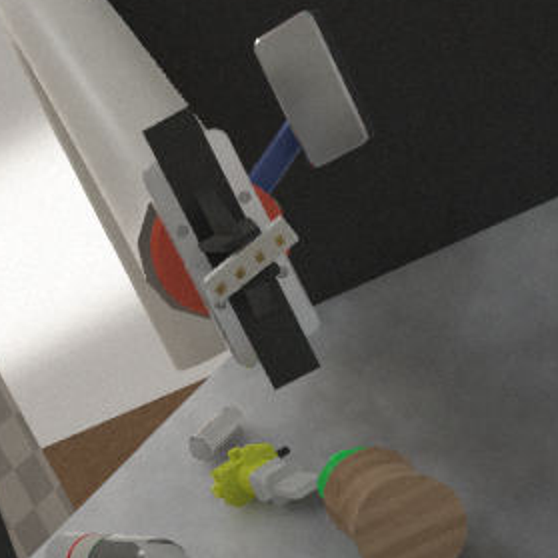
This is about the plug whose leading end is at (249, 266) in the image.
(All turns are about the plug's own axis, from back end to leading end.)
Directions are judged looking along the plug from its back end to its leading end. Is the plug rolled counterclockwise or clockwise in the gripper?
clockwise
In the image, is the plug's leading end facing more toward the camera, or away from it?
toward
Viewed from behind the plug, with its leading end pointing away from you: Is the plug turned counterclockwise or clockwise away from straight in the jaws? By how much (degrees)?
clockwise, 12 deg
